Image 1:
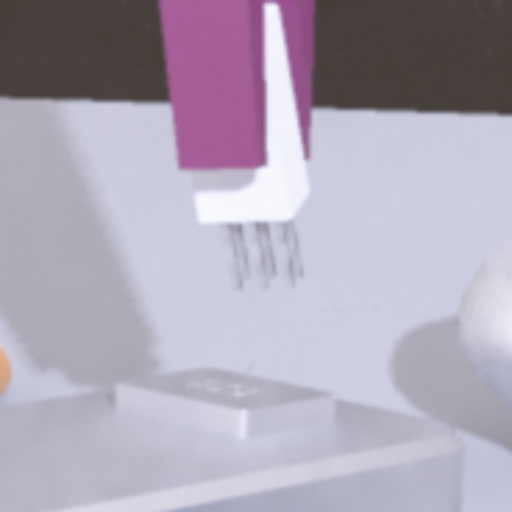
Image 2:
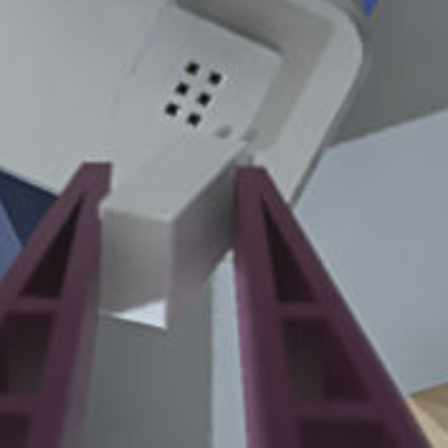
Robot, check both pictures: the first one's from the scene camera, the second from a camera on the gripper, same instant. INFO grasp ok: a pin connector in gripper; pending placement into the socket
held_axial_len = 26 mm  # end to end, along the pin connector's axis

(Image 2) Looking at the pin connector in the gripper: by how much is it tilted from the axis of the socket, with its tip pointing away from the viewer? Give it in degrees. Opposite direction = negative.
7
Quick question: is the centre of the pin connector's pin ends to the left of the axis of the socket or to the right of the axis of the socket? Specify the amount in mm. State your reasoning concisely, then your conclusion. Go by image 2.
Tip at [238, 156], socket at [193, 94]
Gap along the axis ≈ 9.2 mm
Pushed straight in, it lands at [239, 114]
Its miss has a component of 47.0 px to the right
Scale that way ≈ 9.6 px/mm
Offset = 47.0 / 9.6 = 4.9 mm
Final answer: 4.9 mm right
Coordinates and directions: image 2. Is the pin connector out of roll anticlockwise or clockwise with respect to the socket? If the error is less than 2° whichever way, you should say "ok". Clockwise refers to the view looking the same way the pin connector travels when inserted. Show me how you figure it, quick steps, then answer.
Across its tip, its midline runs from [222, 153] to [254, 159]
Matched to the socket, that would run from [224, 147] to [253, 165]
So it's rolled about 23° anticlockwise
Final answer: Anticlockwise
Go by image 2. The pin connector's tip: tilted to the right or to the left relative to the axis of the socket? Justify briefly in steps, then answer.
Tip at [238, 156]
20 mm back along its center line: [162, 235]
If it were straight, that would be at [235, 275]
The difference has a component of 76.1 px to the left
At about 12.53 px/mm, that's 76.1 / 12.53 = 6.1 mm
Its back end leans asin(6.1 / 20) = 18° that way, so its tip points to the right
Final answer: Right
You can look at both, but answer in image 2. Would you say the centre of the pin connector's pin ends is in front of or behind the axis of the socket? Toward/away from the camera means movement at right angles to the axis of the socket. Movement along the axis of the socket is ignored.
Behind
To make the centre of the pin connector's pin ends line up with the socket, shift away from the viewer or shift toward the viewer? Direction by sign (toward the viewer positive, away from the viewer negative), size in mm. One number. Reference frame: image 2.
1.8
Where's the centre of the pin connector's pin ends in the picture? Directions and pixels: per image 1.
[267, 282]
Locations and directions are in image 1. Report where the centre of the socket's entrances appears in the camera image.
[225, 388]
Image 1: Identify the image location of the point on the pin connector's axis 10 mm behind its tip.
[250, 182]
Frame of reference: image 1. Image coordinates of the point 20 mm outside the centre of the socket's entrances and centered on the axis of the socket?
[237, 169]
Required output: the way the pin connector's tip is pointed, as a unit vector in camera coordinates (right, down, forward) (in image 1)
[0.15, 0.91, 0.39]
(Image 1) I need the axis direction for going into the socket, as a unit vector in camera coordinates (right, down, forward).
[-0.06, 0.99, 0.14]
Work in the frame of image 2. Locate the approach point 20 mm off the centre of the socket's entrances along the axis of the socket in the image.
[182, 191]
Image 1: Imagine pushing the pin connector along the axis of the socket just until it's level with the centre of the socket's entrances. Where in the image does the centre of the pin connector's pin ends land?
[262, 381]
